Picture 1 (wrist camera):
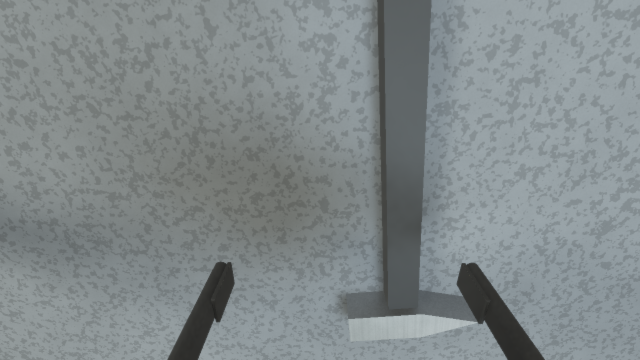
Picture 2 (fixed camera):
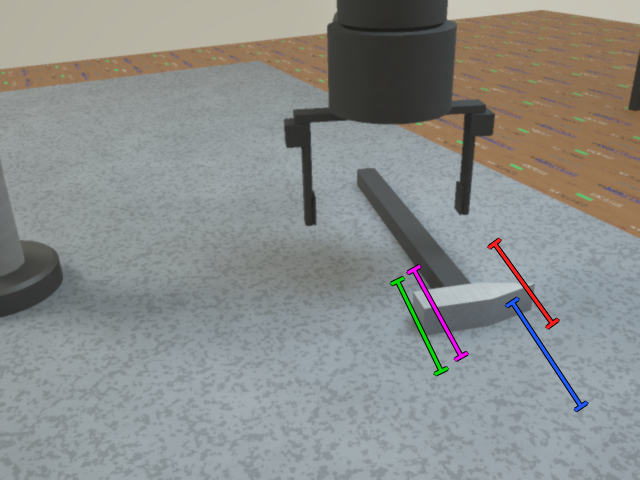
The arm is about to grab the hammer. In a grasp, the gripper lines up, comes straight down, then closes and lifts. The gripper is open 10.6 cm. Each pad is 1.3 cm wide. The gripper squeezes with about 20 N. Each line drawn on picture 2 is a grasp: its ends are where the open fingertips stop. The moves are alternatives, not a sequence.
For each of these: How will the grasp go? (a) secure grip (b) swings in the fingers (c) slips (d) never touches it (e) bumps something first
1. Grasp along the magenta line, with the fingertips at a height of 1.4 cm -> a
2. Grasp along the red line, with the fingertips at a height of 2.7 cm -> d
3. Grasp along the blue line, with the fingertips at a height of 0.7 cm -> e
